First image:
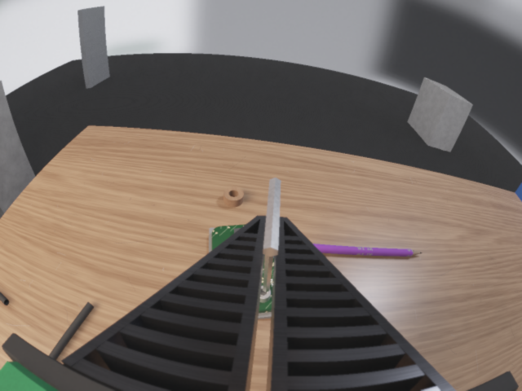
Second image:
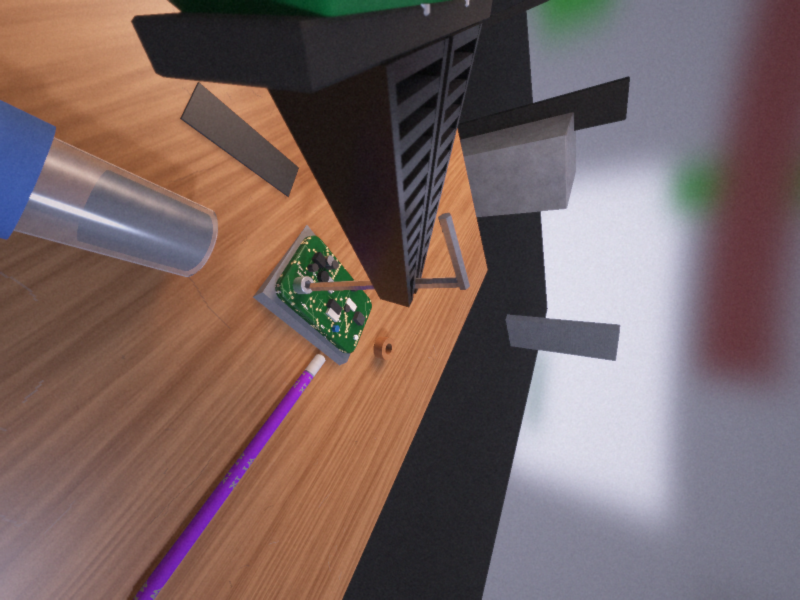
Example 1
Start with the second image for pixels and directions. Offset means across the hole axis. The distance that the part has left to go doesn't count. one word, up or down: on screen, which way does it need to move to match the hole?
up
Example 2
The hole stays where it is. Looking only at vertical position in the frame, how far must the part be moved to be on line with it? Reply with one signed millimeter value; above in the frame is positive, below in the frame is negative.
+1 mm
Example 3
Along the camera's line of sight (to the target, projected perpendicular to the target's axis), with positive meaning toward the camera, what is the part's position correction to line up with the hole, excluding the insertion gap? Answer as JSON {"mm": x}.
{"mm": -1}
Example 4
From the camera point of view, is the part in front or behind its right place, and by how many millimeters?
In front, 1 mm
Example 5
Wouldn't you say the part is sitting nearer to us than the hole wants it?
Yes
